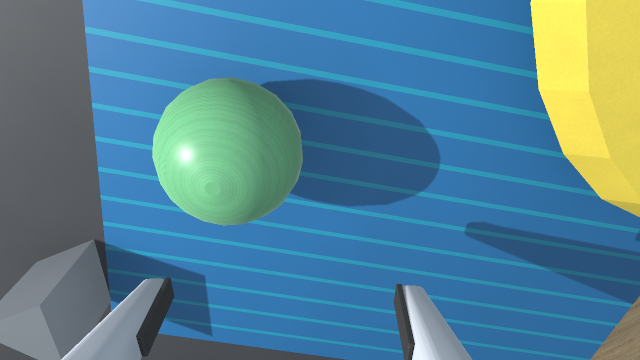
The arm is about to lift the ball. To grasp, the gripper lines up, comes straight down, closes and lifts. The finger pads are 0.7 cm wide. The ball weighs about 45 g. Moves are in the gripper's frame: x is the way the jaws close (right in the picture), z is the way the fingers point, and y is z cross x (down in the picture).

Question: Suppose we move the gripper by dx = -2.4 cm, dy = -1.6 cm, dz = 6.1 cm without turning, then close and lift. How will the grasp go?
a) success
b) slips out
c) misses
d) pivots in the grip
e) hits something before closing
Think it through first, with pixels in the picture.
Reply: Open fingertips: (156, 140) and (313, 144)
Their height above the table: 1.6 cm
Way in: clear.
The fingers overlap it by 3.7 cm from their tips.
Width at the pads: 5.2 cm
Once gripped, the pads press on it head-on.
Weight: about 45 g
Center of mass: (230, 152), 0.1 cm horizontally from the middle of where it's gripped
The pads can hold that.
Answer: a
